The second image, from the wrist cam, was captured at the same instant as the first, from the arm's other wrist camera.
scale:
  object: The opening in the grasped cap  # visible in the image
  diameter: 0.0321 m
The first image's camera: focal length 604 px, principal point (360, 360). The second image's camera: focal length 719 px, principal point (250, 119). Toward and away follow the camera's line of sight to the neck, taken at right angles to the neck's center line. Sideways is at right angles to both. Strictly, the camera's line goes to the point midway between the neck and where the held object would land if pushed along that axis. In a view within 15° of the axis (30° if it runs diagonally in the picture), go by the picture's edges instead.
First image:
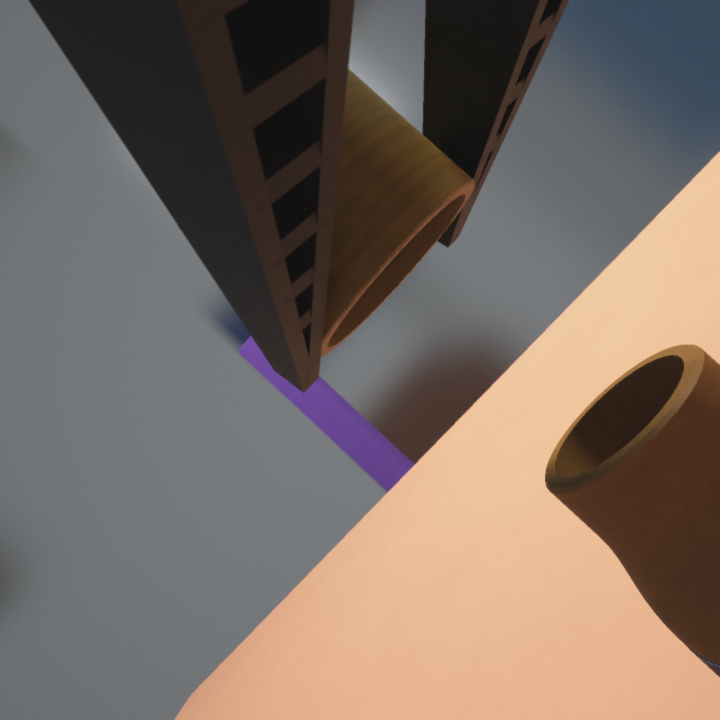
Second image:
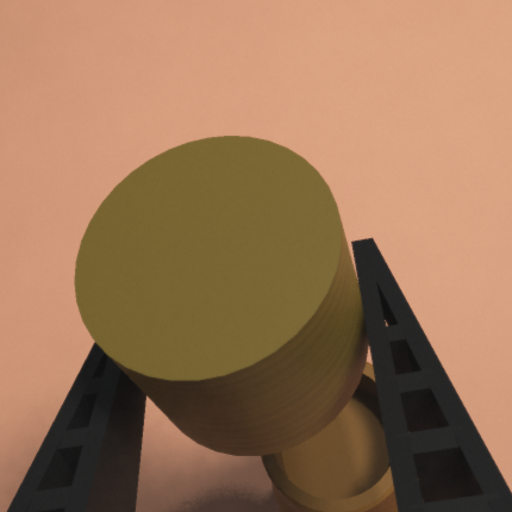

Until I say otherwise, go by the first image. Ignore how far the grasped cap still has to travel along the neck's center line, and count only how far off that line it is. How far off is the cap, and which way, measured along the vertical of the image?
6.6 mm toward the bottom

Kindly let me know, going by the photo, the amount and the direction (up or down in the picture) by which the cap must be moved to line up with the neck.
Up, 6.6 mm

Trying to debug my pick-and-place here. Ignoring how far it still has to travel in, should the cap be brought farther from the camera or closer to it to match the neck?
Farther

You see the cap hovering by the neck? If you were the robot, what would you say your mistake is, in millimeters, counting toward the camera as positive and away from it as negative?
+1.2 mm

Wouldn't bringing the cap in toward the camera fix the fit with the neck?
No
